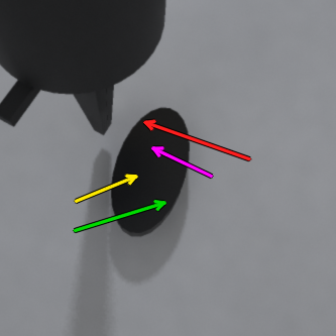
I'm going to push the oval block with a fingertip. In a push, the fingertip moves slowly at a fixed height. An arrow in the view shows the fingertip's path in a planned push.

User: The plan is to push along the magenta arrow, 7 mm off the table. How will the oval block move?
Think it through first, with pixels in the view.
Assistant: The push goes from (211, 176) to (153, 148).
In the view, it goes mostly left.
The center of mass is at (150, 170).
The push's line passes above the center of mass.
Pushing left, above the center of mass, turns it counterclockwise.
Answer: It slides, and turns counterclockwise by about 30° (seen from above).
